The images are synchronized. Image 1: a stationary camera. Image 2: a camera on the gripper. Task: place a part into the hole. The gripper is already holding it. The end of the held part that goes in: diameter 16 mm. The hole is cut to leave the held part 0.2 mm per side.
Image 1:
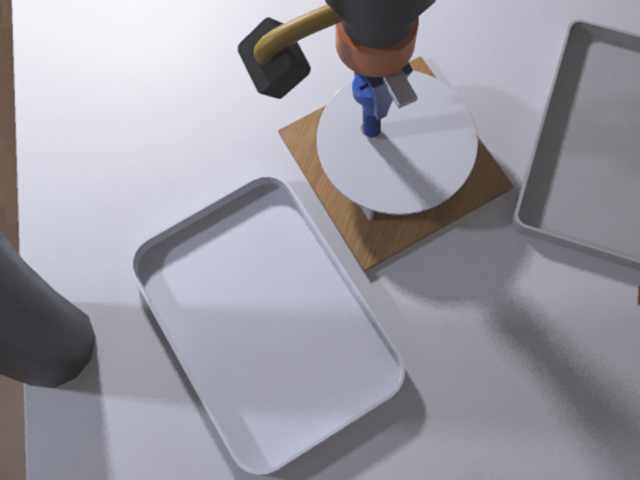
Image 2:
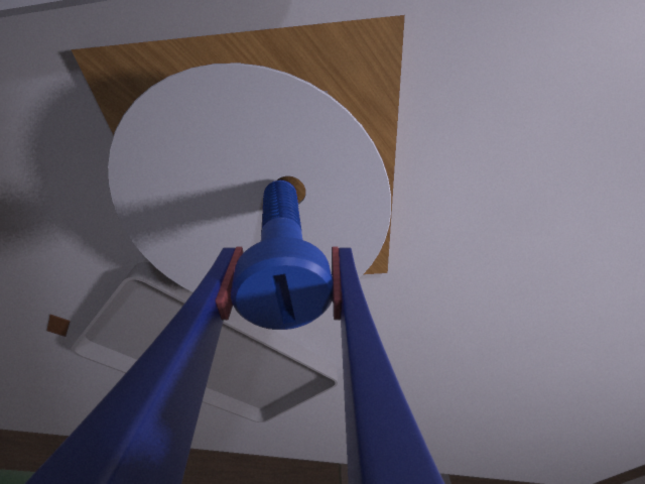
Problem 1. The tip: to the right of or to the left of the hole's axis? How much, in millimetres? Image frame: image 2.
Left, 3.8 mm

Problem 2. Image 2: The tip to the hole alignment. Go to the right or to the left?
Right

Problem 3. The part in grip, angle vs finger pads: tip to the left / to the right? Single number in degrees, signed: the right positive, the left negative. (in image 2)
-8

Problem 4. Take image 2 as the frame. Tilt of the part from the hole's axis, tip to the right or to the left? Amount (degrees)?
Left, 7°

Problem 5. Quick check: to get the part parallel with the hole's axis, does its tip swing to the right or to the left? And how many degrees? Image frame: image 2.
Right, 7°
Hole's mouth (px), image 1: x=370, y=128
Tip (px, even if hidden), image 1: x=372, y=130
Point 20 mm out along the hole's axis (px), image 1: x=371, y=117
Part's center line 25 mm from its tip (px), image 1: x=371, y=114
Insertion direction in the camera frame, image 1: [0.03, 0.32, 0.95]
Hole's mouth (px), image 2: x=289, y=191
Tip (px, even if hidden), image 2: x=280, y=194
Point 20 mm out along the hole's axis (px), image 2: x=284, y=213
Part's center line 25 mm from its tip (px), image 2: x=281, y=223
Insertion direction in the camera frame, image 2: [0.00, -0.60, 0.80]
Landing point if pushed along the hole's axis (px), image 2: x=280, y=191
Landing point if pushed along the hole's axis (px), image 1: x=371, y=132
